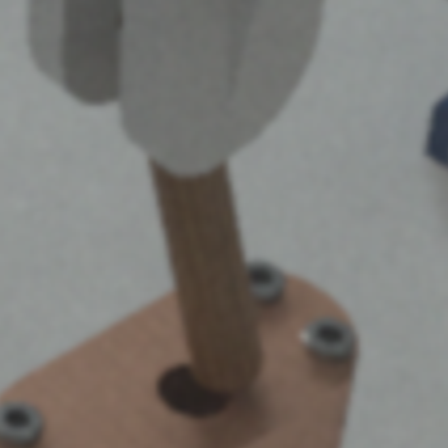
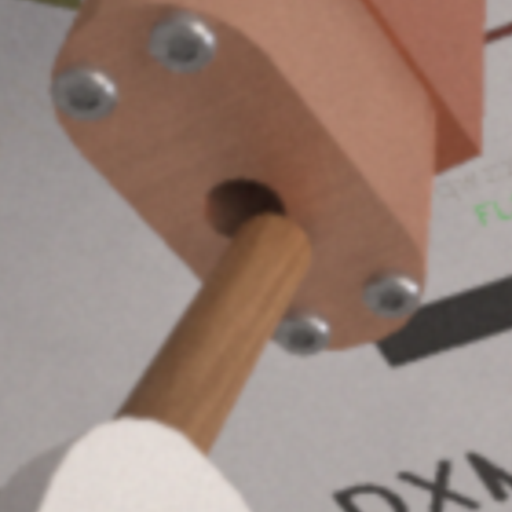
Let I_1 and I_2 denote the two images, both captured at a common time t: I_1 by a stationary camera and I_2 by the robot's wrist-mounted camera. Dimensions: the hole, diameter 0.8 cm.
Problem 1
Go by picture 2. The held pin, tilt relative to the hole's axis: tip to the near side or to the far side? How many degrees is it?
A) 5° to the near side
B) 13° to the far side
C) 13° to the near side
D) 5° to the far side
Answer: B
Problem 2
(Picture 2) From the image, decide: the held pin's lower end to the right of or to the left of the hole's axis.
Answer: right
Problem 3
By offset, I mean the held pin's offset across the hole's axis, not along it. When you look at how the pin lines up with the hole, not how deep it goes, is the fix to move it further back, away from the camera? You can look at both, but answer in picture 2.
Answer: No
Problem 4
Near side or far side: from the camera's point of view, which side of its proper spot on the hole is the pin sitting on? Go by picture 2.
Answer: Far side
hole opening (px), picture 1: (194, 390)
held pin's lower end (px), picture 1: (227, 361)
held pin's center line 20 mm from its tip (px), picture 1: (204, 246)
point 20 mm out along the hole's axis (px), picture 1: (215, 250)
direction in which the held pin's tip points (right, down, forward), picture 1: [0.16, 0.50, 0.85]
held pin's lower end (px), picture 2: (272, 250)
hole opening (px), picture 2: (244, 210)
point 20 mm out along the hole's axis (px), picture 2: (210, 358)
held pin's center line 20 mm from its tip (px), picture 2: (211, 352)
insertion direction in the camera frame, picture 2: [-0.05, -0.60, 0.80]
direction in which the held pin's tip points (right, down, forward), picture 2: [0.05, -0.37, 0.93]
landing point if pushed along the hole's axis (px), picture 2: (274, 242)
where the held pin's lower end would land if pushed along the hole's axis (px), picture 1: (226, 369)
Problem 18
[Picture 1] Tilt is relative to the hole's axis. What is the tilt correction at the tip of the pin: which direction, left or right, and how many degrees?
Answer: Left, 12°
